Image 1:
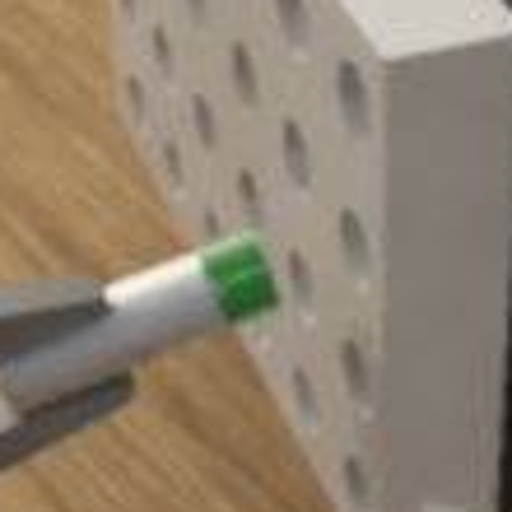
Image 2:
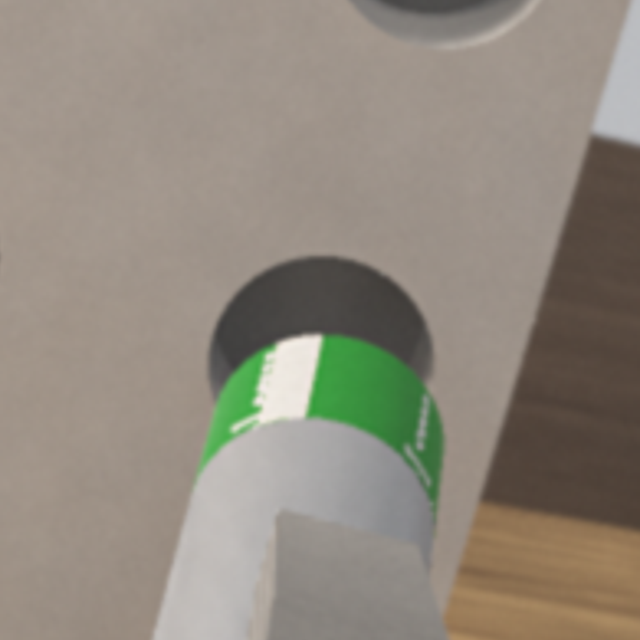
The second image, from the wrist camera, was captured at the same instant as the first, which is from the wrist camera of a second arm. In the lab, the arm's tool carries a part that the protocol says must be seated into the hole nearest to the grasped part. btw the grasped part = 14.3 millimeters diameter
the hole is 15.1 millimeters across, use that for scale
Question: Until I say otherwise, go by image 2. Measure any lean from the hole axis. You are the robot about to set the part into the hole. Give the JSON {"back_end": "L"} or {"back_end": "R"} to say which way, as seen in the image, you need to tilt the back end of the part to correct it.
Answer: {"back_end": "R"}
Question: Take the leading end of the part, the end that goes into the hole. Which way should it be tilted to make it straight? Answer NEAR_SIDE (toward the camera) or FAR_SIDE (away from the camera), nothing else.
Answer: FAR_SIDE
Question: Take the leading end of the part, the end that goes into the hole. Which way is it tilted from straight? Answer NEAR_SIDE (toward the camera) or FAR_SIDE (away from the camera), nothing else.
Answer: NEAR_SIDE
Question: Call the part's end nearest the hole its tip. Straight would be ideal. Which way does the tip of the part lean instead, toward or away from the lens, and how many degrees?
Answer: Toward the lens, 11°
